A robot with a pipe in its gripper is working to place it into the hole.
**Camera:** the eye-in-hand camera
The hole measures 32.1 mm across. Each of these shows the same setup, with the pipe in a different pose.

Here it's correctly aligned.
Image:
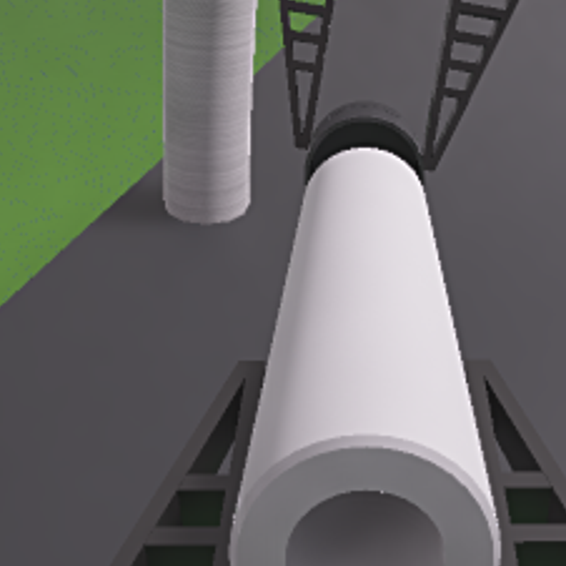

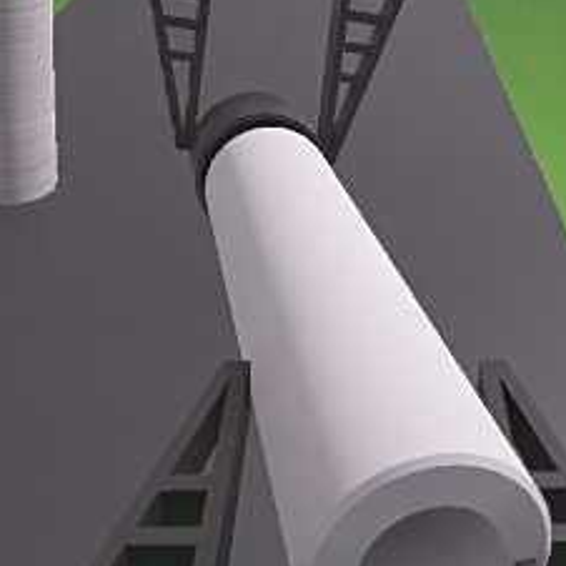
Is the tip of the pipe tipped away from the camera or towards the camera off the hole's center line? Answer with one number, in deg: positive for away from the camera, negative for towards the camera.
-0.1
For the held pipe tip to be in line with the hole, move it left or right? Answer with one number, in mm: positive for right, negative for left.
-0.1
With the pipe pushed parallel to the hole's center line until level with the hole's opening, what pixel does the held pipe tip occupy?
(264, 178)
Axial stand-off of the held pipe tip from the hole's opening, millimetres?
6.9 mm

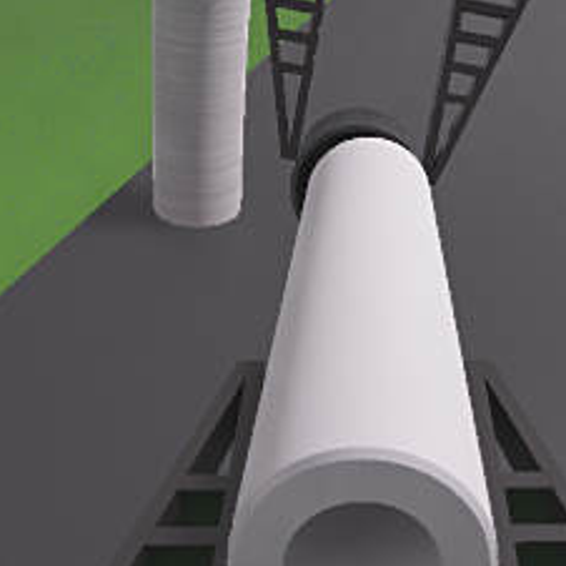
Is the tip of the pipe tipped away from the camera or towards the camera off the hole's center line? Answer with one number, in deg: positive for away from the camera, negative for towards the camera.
-1.6
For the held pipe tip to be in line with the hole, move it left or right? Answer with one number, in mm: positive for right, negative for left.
-2.9
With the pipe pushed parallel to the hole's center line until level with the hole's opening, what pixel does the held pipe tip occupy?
(368, 192)
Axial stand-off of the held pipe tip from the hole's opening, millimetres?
3.9 mm

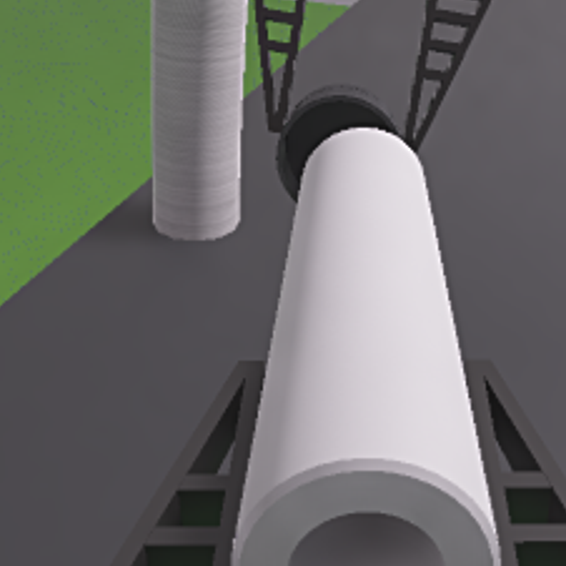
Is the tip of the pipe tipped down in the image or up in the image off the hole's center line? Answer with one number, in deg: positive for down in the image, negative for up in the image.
-5.4
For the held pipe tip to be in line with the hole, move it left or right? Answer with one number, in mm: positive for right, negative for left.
-6.4
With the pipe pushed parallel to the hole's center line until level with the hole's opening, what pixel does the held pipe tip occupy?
(363, 170)
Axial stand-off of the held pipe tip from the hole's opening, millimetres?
Unclear when looking along the axis: probably 0 to 23 mm. A look from the side would settle it.

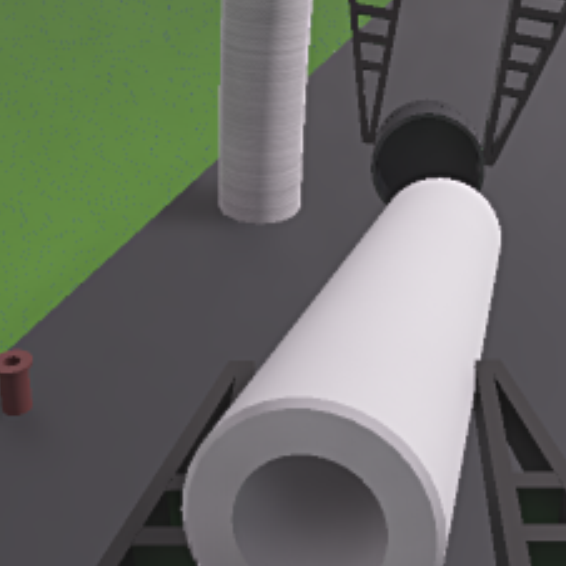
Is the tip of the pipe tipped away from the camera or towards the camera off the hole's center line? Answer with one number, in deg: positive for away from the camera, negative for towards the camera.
+5.2
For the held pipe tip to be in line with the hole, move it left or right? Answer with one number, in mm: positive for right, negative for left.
-1.5
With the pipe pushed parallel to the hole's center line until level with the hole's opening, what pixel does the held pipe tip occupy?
(434, 187)
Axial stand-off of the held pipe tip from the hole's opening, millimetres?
Unclear when looking along the axis: probably 24 to 52 mm. A look from the side would settle it.

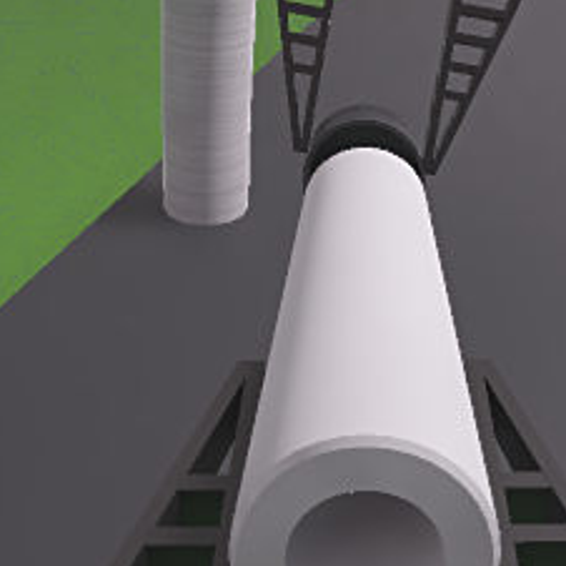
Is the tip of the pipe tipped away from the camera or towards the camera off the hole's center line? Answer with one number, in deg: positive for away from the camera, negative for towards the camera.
0.0
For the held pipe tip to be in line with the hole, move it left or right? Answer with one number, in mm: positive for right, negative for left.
-0.3
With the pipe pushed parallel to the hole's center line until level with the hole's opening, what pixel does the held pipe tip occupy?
(364, 179)
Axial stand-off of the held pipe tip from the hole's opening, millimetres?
Unclear from this far: probably 4 to 30 mm. A closer look would settle it.

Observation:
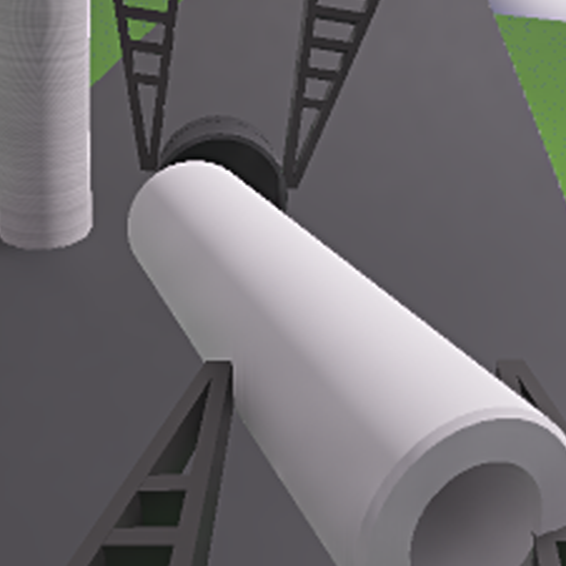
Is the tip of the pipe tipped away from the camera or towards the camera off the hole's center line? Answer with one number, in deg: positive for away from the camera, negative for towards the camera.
+1.0
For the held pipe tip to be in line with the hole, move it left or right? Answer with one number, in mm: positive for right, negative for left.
+7.4
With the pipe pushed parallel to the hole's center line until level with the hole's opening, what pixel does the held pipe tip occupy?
(192, 207)
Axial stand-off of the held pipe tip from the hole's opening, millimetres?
12.9 mm

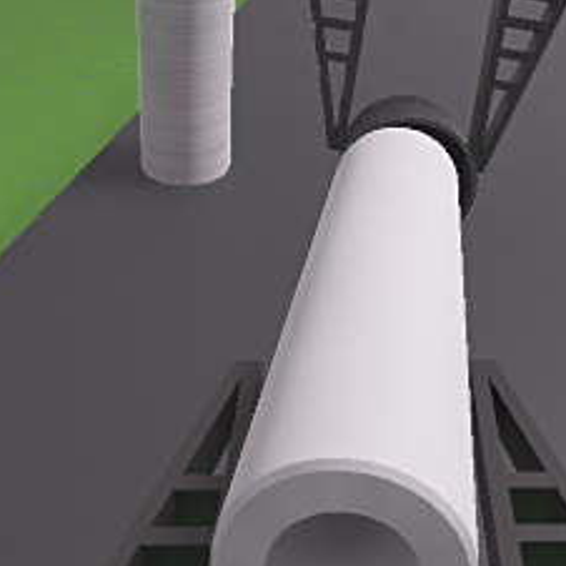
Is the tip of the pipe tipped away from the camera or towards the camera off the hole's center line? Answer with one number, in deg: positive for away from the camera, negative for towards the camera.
+2.4
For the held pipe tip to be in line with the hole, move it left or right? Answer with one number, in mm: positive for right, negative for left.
+3.8
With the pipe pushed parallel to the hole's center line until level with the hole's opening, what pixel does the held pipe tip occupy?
(395, 183)
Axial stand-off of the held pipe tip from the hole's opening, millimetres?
2.5 mm
